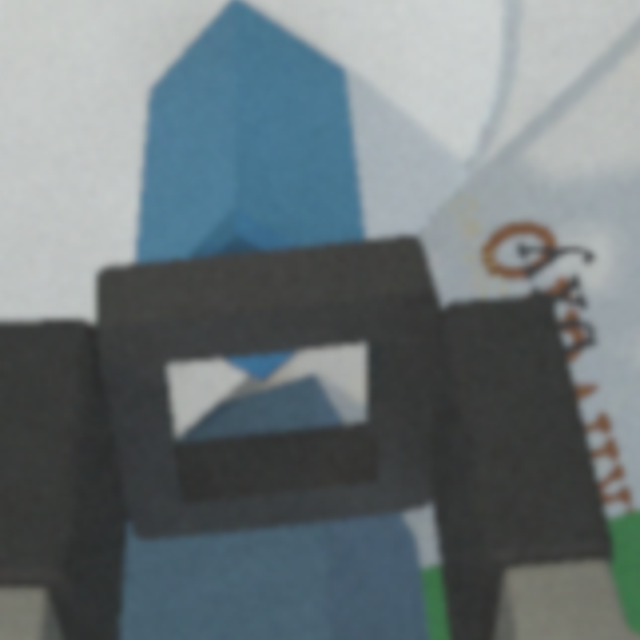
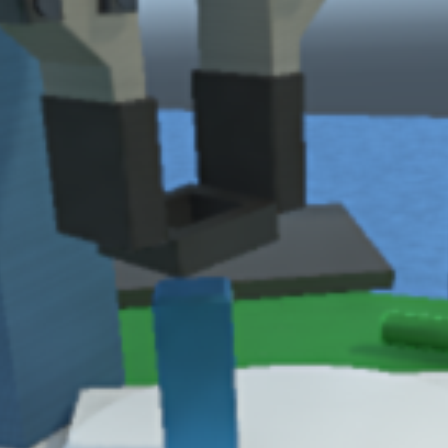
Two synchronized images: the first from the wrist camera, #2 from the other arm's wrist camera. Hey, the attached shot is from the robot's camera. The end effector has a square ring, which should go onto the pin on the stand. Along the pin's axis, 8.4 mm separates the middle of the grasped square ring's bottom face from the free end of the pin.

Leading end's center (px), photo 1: [267, 365]
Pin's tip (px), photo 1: [250, 310]
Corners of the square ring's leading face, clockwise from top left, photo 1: [93, 264], [423, 230], [415, 448], [130, 479]
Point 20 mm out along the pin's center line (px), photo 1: [252, 482]
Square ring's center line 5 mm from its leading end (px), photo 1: [273, 407]
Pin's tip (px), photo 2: [191, 286]
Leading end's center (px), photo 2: [188, 247]
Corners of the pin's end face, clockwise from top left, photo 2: [161, 279], [224, 276], [224, 293], [158, 297]
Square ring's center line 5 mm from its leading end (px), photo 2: [185, 221]
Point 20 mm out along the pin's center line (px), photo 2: [185, 183]
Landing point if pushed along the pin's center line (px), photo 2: [191, 289]
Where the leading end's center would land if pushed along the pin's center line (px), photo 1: [265, 298]
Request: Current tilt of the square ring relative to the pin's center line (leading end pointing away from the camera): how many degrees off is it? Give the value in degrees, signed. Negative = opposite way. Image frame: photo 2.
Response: 4.1
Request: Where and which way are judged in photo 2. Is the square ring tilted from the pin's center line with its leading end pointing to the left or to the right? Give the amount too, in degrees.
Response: Right, 2.9 degrees
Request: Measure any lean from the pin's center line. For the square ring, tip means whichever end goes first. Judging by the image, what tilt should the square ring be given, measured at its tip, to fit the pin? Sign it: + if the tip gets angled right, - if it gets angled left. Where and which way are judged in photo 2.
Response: -2.9°
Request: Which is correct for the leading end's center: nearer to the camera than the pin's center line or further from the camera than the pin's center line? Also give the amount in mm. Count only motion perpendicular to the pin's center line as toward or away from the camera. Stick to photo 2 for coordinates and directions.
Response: Nearer, 2.1 mm
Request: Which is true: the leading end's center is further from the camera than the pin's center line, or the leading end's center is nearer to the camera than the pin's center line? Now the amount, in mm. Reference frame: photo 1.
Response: Nearer, 1.5 mm
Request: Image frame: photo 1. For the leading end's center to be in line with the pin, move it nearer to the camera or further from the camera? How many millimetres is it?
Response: Further, 1.5 mm
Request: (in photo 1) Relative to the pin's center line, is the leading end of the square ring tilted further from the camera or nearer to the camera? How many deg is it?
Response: Further, 1.6 degrees
